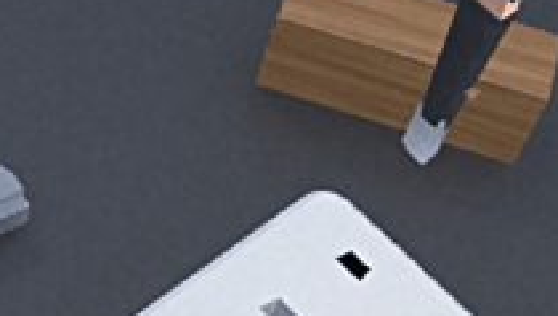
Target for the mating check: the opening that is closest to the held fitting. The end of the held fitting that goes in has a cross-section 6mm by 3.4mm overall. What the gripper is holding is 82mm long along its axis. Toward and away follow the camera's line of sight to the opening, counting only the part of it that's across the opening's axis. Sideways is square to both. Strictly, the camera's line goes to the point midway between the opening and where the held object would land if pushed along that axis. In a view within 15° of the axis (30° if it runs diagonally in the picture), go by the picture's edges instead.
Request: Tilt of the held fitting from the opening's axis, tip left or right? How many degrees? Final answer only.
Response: 0.0°
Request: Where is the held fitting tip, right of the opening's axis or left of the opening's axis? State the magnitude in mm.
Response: right, 1.9 mm
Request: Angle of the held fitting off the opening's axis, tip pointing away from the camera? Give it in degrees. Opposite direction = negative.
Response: -1.5
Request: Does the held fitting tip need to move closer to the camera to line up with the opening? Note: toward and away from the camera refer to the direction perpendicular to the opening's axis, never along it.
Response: yes
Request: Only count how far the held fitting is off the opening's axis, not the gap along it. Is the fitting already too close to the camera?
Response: No
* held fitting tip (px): [417, 153]
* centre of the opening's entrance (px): [354, 264]
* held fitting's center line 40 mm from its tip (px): [481, 18]
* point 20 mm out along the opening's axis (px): [379, 210]
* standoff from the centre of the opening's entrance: 36.8 mm
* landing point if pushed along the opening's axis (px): [369, 256]
